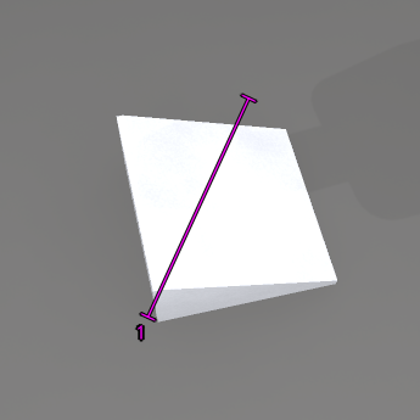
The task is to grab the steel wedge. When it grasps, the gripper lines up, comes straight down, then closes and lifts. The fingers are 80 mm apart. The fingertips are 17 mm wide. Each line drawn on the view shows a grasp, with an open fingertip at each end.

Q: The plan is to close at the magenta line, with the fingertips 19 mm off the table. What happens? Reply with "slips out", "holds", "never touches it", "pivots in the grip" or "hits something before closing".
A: slips out
